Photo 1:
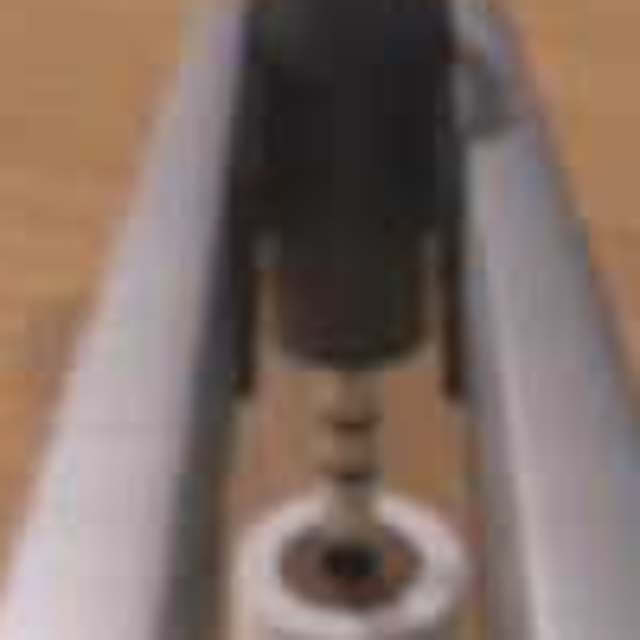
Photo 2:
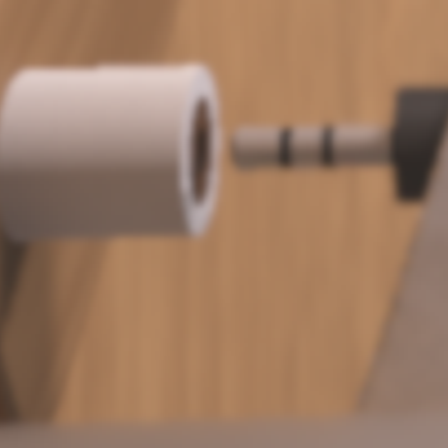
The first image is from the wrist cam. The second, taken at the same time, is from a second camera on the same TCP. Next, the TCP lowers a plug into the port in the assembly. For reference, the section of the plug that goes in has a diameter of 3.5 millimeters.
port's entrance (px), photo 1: (349, 563)
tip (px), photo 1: (349, 526)
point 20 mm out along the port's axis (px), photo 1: (350, 275)
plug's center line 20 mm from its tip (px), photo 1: (350, 235)
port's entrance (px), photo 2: (201, 150)
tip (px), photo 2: (232, 149)
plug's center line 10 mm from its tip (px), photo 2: (351, 146)
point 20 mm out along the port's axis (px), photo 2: (438, 144)
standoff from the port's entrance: 0.26 cm
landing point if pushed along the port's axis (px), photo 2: (201, 150)
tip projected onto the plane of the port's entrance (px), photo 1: (349, 563)
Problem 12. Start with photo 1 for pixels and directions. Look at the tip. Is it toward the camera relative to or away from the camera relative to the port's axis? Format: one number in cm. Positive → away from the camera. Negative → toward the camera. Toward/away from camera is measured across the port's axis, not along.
0.00
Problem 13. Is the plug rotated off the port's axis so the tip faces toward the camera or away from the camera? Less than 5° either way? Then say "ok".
ok
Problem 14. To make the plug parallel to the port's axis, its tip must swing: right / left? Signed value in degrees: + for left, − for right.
0
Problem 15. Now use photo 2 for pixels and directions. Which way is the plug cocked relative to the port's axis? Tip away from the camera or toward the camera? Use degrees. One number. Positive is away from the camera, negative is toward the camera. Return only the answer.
0
